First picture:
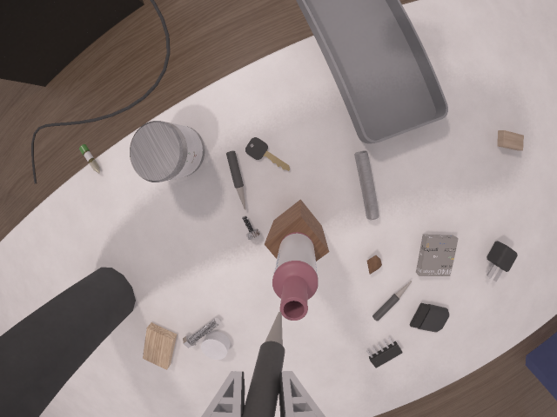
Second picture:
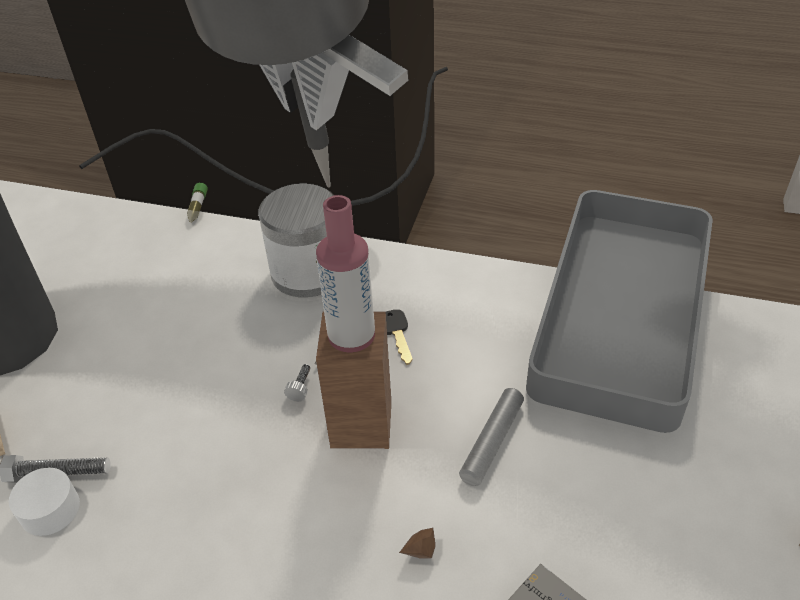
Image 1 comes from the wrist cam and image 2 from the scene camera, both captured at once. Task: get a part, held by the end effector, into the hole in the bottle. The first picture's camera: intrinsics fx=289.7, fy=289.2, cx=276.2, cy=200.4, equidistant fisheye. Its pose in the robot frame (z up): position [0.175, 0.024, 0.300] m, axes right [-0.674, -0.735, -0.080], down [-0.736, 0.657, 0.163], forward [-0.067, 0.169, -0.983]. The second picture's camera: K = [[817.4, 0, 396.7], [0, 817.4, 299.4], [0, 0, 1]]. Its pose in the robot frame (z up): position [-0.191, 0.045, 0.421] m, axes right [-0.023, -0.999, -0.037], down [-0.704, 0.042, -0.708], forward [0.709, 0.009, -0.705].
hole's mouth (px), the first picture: x=293, y=309
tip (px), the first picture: x=279, y=312
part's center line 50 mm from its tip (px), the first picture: x=262, y=398
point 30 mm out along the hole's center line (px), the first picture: x=291, y=347
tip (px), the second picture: x=328, y=186
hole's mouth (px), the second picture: x=336, y=203
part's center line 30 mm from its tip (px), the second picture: x=316, y=134
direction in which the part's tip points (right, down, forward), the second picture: [0.13, 0.68, 0.72]
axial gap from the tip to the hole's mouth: 6.3 mm
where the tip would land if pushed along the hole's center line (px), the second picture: x=330, y=196
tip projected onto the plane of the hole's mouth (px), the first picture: x=280, y=306

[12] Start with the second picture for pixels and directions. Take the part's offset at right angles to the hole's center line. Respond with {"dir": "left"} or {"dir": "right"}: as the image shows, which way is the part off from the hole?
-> {"dir": "left"}

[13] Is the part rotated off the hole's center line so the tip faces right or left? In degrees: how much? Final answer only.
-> right, 5°

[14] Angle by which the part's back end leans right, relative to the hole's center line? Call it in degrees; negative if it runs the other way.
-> -5

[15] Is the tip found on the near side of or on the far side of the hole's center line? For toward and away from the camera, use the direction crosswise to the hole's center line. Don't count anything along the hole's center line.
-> far side

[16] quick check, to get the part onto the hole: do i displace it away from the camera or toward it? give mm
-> toward the camera, 5.8 mm

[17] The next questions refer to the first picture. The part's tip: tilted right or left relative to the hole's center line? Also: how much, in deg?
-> right, 2°
